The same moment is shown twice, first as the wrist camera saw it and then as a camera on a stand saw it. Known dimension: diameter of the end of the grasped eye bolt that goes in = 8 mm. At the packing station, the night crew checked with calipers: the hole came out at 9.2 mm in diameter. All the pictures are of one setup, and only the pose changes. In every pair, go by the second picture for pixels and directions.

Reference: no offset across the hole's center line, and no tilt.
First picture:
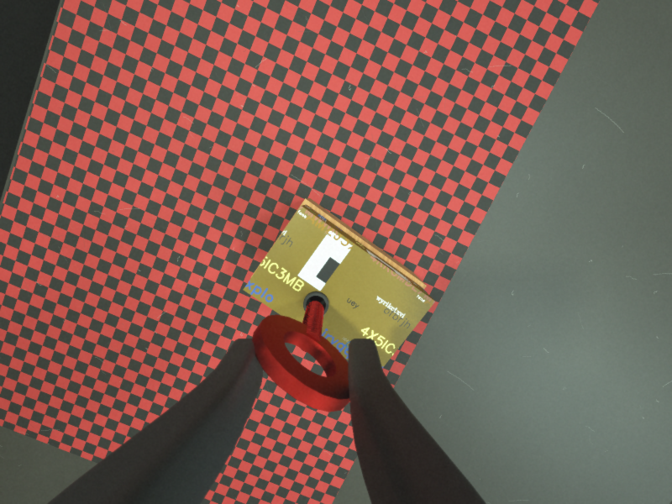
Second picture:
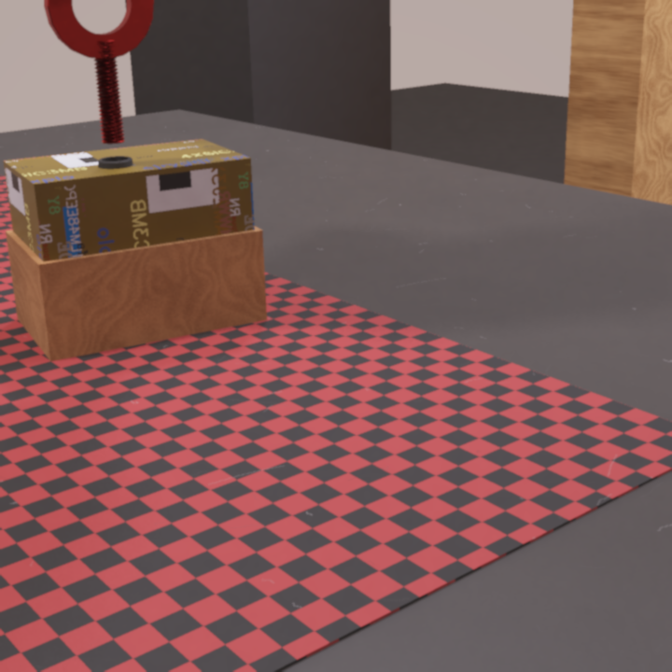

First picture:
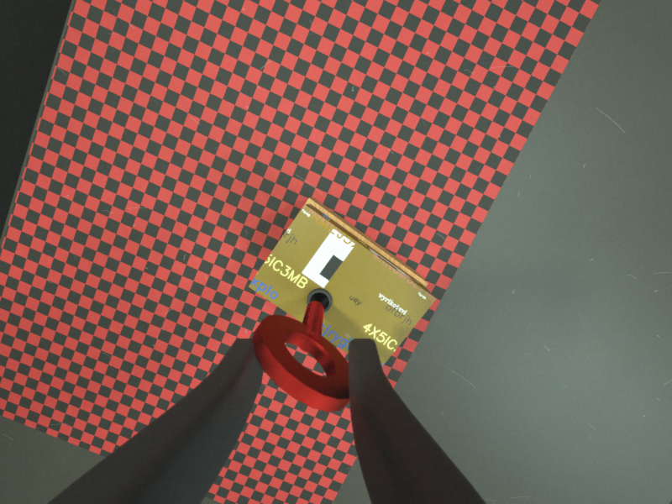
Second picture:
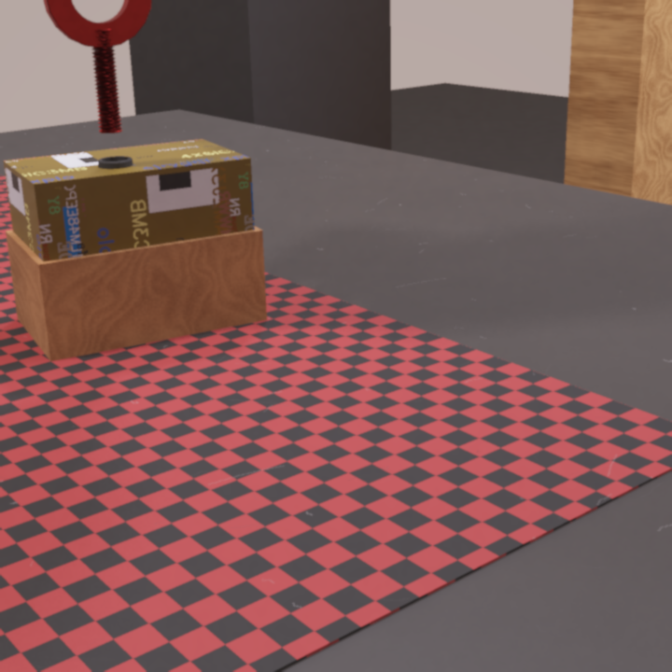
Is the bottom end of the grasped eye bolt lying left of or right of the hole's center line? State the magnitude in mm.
Left, 0.5 mm
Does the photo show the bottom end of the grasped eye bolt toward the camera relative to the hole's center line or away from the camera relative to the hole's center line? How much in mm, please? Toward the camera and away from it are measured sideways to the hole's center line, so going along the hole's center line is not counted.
Toward, 1.3 mm
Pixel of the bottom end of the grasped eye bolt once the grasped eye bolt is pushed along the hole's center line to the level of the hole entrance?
[113, 159]

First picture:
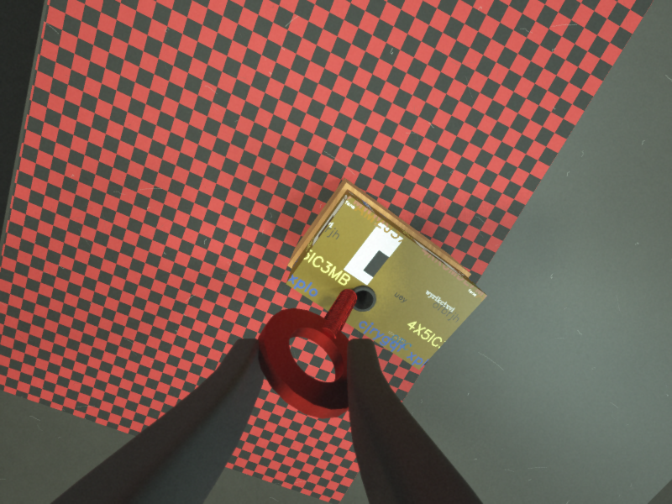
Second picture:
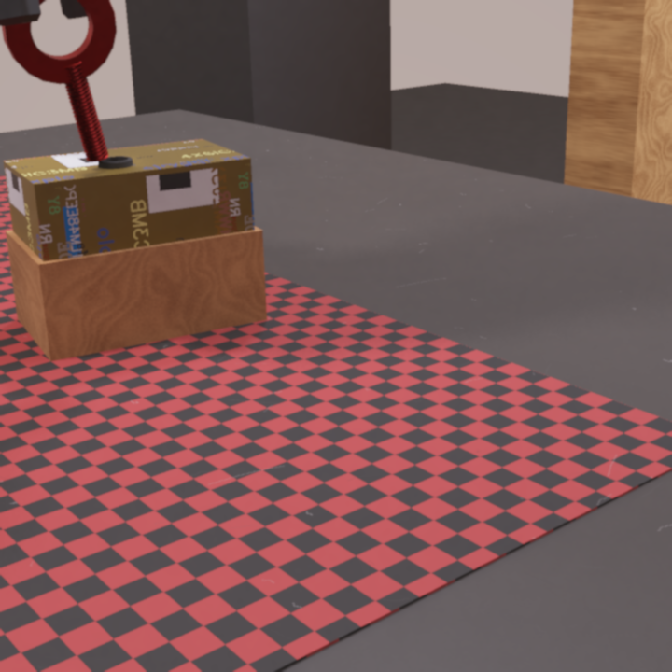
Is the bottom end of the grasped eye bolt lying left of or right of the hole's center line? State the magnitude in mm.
Left, 5.7 mm
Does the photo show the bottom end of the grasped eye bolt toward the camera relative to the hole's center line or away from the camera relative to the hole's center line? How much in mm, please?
Toward, 3.6 mm
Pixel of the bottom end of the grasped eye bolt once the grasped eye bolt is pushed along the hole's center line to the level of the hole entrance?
[98, 161]

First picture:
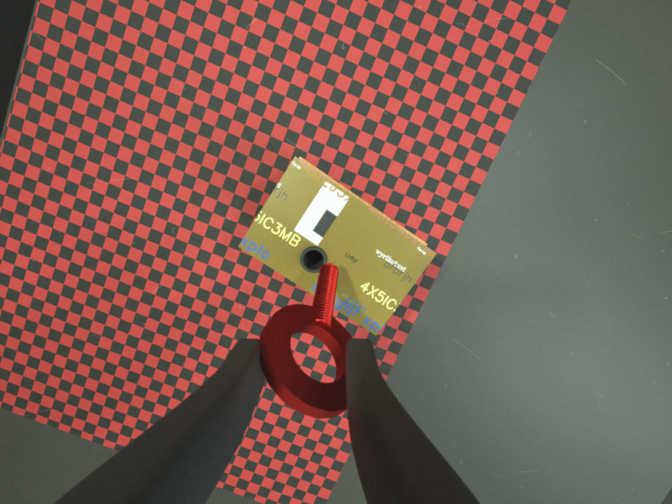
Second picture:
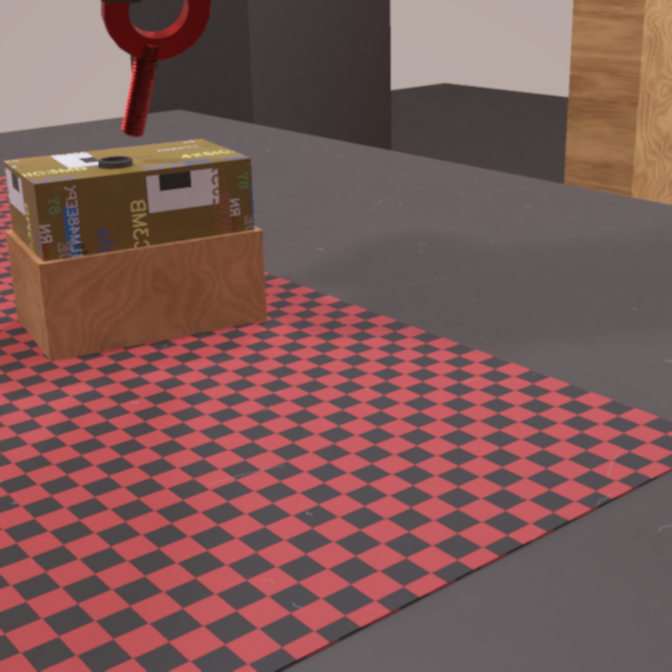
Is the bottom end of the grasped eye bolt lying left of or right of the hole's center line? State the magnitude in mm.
Right, 6.8 mm
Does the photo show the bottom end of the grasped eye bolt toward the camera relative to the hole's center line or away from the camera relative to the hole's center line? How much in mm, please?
Away, 3.8 mm
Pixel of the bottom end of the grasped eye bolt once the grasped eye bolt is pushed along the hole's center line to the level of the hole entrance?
[134, 155]

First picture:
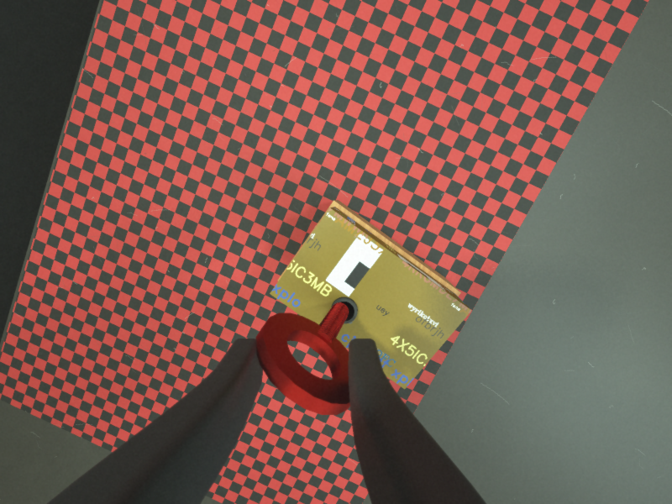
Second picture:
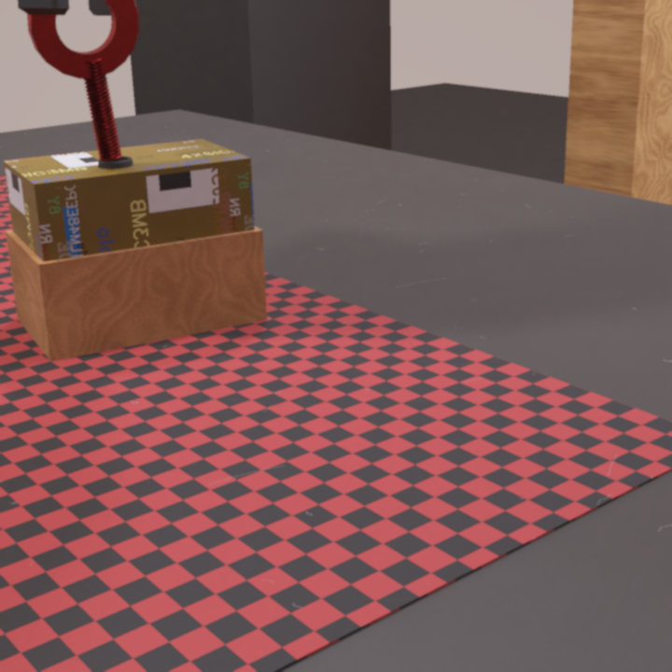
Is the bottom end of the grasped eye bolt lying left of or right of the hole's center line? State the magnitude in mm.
Left, 1.4 mm
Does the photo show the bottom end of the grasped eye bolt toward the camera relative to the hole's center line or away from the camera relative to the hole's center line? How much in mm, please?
Toward, 1.1 mm
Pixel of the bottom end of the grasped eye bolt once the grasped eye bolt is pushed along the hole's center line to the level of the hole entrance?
[110, 159]

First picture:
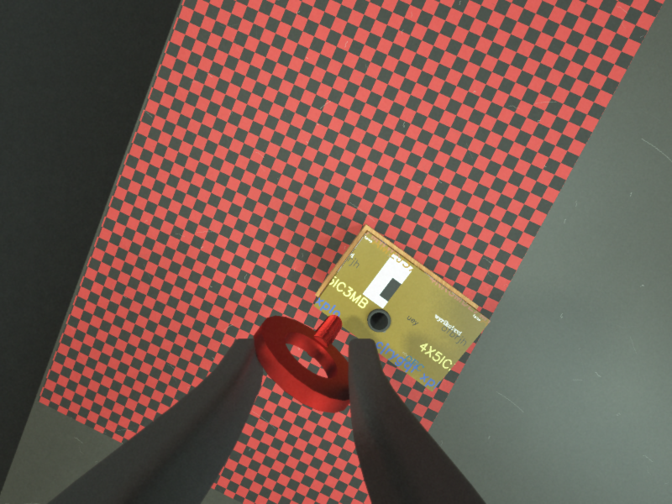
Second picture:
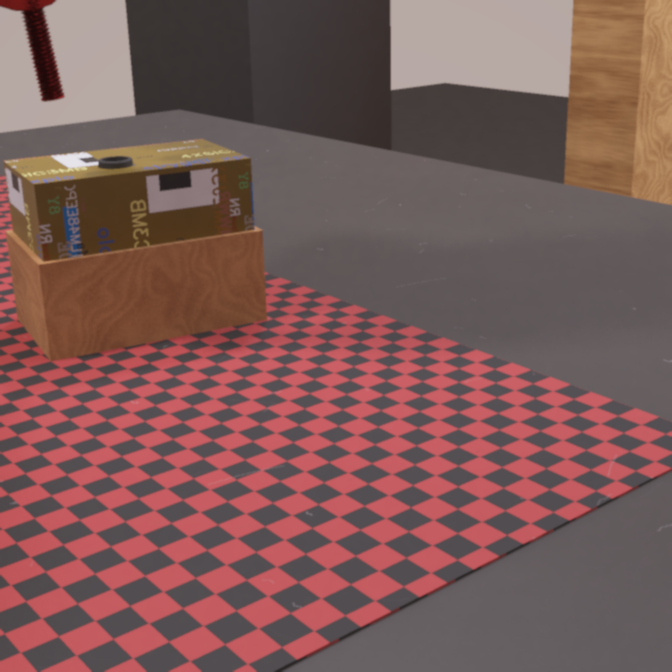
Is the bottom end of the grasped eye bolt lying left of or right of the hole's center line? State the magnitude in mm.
Left, 18.0 mm
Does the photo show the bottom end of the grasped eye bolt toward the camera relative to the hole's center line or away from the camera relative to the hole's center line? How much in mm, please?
Toward, 12.4 mm
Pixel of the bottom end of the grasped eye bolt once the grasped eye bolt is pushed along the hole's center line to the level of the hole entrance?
[61, 169]
